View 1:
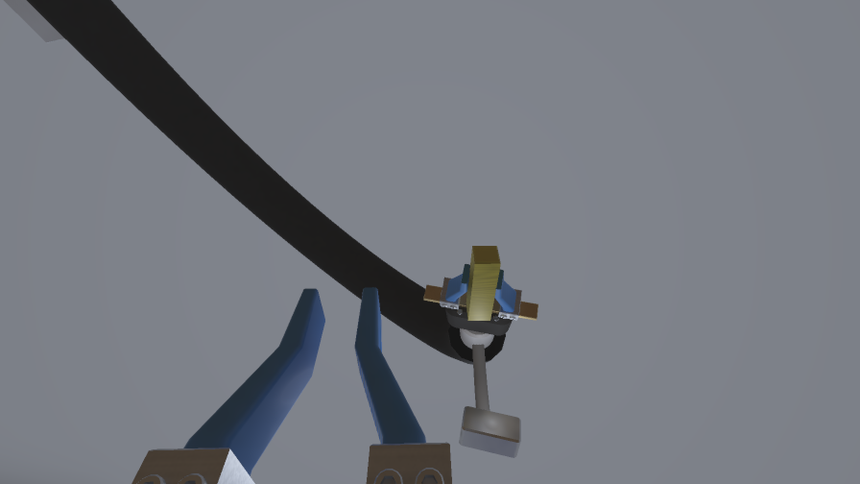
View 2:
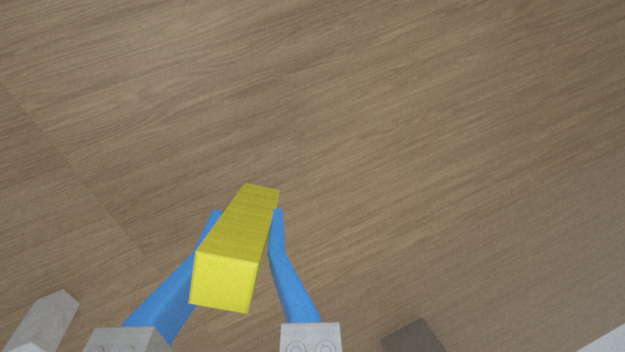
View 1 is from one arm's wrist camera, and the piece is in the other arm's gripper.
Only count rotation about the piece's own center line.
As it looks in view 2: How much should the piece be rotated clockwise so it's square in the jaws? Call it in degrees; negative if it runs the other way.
-13.9
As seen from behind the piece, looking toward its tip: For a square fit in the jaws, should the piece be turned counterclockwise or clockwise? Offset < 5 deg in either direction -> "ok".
Counterclockwise
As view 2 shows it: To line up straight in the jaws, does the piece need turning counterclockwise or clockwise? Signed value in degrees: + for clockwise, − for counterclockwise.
-13.9
